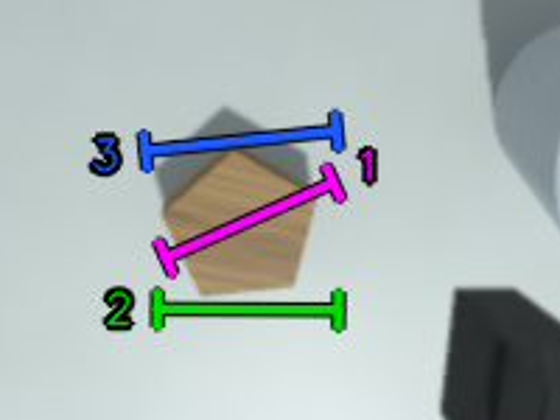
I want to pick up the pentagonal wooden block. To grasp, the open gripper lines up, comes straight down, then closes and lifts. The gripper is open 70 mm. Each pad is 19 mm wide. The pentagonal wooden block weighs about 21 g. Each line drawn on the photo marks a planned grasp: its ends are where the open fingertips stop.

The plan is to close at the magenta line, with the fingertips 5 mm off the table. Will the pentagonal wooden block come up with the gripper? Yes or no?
Yes
